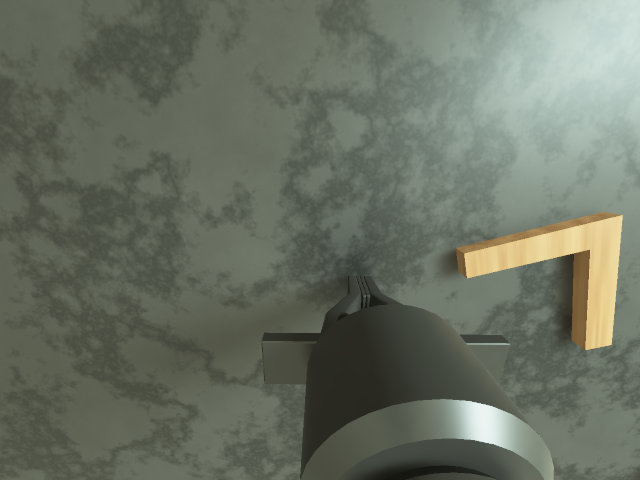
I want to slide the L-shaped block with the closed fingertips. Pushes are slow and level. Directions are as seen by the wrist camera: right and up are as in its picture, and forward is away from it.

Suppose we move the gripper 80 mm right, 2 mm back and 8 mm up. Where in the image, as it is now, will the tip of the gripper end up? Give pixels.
(483, 274)

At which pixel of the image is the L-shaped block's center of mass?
(562, 269)

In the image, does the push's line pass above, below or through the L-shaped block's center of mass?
Through it

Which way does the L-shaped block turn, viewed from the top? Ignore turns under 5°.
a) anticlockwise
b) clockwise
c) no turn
c

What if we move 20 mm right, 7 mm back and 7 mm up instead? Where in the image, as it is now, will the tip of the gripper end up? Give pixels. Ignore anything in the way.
(392, 276)

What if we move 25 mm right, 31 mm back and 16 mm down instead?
(413, 325)

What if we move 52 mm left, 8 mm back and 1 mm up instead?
(278, 286)
